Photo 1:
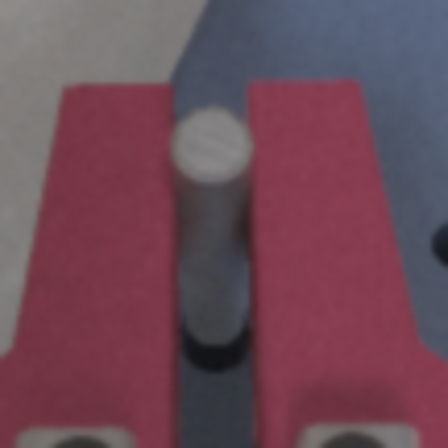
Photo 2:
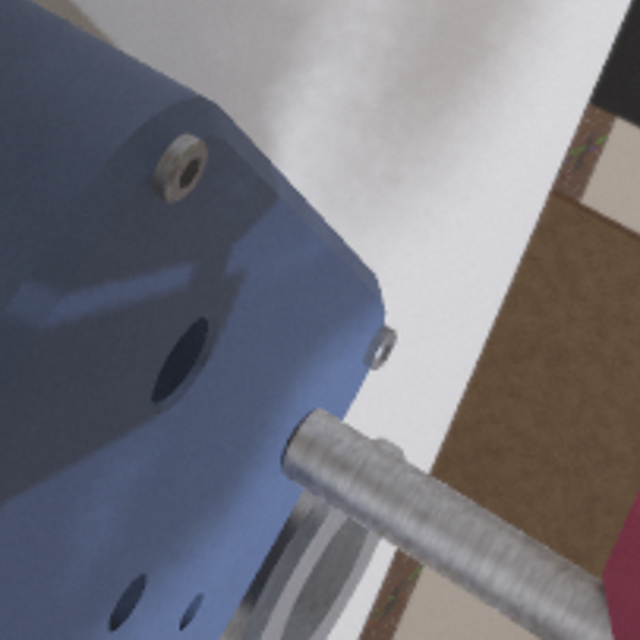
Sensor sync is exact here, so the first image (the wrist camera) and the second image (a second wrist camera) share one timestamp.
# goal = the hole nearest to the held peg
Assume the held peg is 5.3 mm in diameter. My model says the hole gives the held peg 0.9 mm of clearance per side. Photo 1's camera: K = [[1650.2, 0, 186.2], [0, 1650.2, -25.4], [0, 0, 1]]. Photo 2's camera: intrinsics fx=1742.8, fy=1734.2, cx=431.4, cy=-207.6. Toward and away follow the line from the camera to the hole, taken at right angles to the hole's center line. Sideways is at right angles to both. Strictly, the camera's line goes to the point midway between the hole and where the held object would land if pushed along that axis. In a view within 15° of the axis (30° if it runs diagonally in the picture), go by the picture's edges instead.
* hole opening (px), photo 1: (215, 335)
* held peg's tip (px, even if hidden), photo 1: (214, 317)
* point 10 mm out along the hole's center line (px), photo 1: (214, 311)
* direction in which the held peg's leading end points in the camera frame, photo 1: [0.02, 0.43, 0.90]
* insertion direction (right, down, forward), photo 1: [0.02, 0.43, 0.90]
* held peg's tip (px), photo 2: (297, 438)
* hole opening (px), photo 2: (185, 363)
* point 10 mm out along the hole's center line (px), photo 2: (295, 431)
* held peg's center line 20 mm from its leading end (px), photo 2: (538, 589)
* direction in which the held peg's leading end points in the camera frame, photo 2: [-0.85, -0.39, 0.36]
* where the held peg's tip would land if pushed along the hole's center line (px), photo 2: (180, 365)
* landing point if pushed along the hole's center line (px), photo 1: (215, 343)

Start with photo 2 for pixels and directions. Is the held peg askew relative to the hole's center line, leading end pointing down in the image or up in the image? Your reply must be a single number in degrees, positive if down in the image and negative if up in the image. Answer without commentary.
0

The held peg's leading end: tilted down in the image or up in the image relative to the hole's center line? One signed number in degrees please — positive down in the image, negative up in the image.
0

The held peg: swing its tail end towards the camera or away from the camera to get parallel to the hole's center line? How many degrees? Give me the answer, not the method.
0°

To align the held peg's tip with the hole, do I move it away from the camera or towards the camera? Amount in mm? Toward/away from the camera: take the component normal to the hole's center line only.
away, 0.7 mm

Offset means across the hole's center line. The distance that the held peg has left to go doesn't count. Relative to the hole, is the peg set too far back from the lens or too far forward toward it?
Too far forward toward the lens, 0.7 mm.
